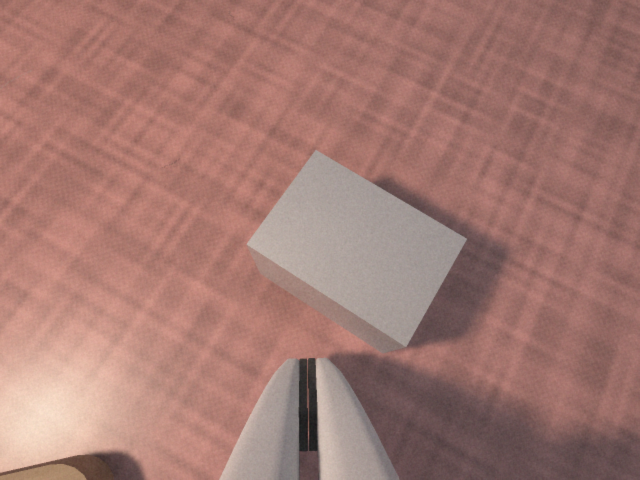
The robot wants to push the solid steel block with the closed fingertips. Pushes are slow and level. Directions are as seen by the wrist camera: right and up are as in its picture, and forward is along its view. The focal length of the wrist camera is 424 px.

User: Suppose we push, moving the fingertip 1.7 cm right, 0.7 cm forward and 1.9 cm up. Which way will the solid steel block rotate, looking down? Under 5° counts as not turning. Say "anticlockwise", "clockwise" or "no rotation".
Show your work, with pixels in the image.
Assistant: The push goes from [307, 375] to [362, 304].
In the image, it goes mostly up.
The center of mass is at [351, 258].
The push's line passes right of the center of mass.
Pushing up, right of the center of mass, turns it counterclockwise.
Answer: anticlockwise
